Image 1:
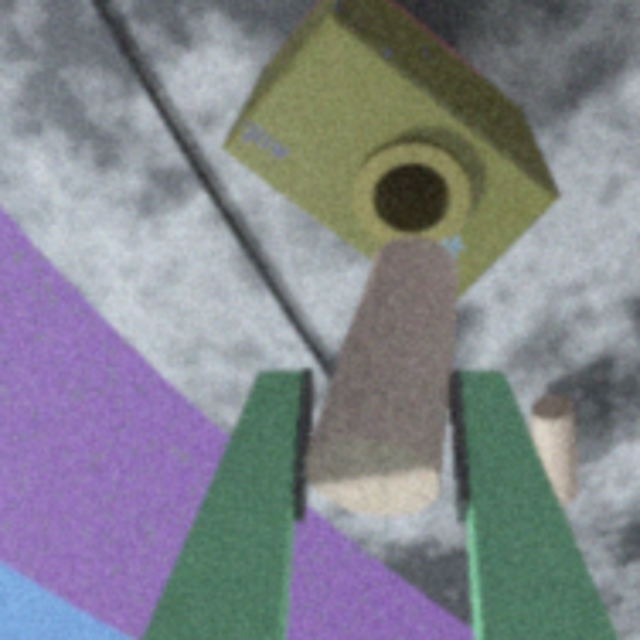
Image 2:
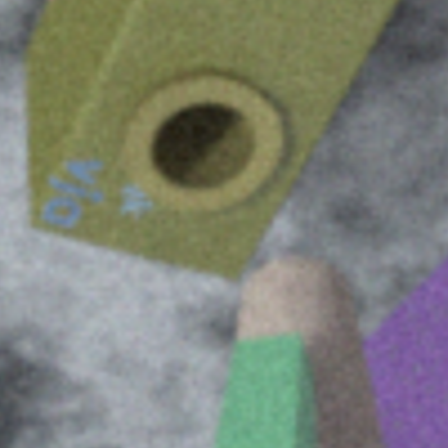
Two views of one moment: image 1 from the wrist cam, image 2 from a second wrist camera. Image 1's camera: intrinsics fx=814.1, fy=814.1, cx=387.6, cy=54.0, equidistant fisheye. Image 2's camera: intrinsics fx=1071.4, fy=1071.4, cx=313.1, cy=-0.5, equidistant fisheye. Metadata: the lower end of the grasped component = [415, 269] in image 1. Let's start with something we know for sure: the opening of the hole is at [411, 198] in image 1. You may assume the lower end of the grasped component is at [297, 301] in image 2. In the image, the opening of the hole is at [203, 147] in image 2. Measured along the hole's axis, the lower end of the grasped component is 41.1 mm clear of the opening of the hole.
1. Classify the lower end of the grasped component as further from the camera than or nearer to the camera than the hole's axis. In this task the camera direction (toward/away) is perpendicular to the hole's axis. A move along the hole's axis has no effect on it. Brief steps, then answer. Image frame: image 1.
Image 1: tip at [415, 269], hole at [411, 198]
Image 2: tip at [297, 301], hole at [203, 147]
Let g be the gap along the axis, d the offset away from image 1's camera, and s the offset to the right in image 1
s ≈ 0.1 mm
In image 1 it looks 12.2 mm out along the axis: 0.43 g + 0.9 d = 12.2
In image 2 it looks 23.1 mm out along the axis: 0.57 g + 0.07 d + 0.82 s = 23.1
Solving: g = 41.1 mm, d = -6.1 mm
So: Nearer
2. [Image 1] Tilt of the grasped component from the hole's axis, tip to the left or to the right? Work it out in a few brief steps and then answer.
Tip at [415, 269]
30 mm back along its center line: [388, 400]
If it were straight, that would be at [420, 376]
The difference has a component of 34.0 px to the left
At about 7.11 px/mm, that's 34.0 / 7.11 = 4.8 mm
Its back end leans asin(4.8 / 30) = 9° that way, so its tip points to the right
So: Right
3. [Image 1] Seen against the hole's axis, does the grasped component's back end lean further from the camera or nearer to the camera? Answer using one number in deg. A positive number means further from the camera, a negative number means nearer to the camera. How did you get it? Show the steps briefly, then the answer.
Tip at [415, 269]
30 mm back along its center line: [388, 400]
If it were straight, that would be at [420, 376]
The difference has a component of 26.3 px further from the camera
At about 5.39 px/mm, that's 26.3 / 5.39 = 4.9 mm
Its back end leans asin(4.9 / 30) = 9° that way, so its tip points nearer to the camera
So: +9
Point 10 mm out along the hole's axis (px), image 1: [412, 219]
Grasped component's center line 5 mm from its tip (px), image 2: [298, 324]
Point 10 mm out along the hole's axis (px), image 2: [213, 182]
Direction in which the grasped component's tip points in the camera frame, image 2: [-0.04, -0.34, 0.94]
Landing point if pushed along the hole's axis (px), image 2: [238, 135]
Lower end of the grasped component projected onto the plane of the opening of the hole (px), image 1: [410, 173]
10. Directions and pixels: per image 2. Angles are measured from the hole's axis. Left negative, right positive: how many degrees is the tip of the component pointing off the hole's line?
10°
